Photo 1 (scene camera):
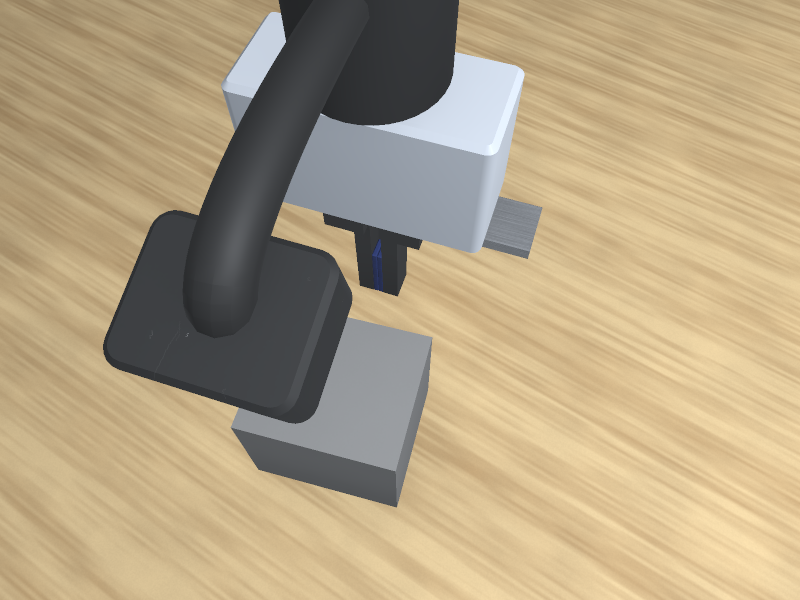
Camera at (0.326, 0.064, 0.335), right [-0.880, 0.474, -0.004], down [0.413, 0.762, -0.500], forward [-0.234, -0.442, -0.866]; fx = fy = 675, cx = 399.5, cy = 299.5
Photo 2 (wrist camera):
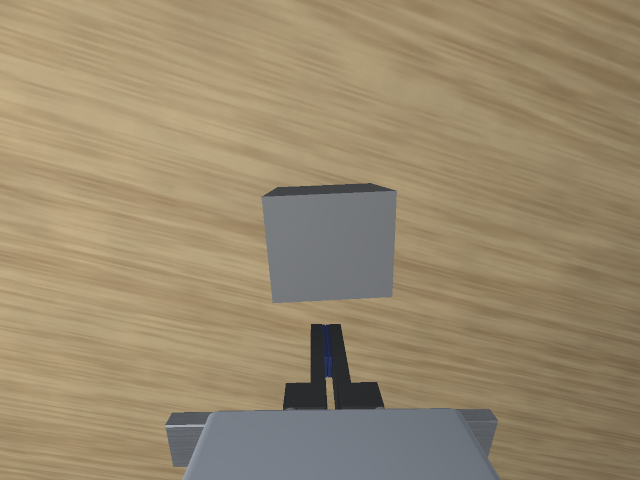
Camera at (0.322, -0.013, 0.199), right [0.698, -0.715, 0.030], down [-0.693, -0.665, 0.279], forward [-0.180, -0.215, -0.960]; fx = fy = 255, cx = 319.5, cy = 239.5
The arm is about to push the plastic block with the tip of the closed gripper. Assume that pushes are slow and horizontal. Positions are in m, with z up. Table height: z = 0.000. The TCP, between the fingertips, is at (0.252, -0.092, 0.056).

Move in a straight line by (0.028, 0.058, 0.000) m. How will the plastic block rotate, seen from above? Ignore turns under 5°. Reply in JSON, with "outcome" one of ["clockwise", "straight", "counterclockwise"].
{"outcome": "clockwise"}

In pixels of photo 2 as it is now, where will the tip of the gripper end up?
(289, 245)

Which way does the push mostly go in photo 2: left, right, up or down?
up

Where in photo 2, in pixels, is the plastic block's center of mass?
(327, 235)

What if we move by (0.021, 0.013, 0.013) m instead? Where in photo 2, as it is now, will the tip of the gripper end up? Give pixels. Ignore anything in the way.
(335, 310)

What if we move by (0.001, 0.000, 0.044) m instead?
(331, 389)

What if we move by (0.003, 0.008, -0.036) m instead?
(318, 295)
